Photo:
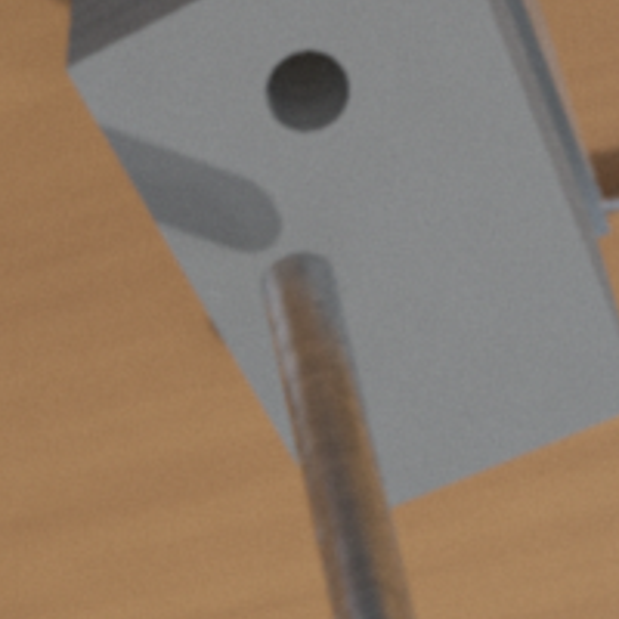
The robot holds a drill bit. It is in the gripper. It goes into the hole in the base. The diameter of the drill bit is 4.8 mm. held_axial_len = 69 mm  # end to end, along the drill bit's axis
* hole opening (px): (307, 91)
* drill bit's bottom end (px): (296, 272)
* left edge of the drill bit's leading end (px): (266, 278)
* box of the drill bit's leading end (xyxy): [266, 251, 325, 293]
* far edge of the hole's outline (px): (311, 132)
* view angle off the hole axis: 26.2 deg
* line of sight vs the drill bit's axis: 50.8 deg
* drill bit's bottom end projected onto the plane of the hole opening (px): (293, 246)
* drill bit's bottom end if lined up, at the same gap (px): (310, 117)
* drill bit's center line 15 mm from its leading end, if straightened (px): (308, 412)
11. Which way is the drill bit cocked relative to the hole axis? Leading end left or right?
left
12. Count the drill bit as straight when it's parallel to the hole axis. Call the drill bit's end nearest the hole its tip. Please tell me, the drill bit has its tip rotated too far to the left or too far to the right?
Too far to the left.
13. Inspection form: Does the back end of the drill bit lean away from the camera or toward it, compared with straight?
The back end leans 19.4° away from the camera.
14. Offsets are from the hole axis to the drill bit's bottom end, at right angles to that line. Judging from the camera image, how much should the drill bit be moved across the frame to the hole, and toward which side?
1.8 mm toward the right
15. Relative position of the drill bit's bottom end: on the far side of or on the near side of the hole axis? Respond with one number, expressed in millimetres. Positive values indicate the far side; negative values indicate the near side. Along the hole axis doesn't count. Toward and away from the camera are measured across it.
10.1
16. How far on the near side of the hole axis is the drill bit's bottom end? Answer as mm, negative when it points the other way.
-10.1
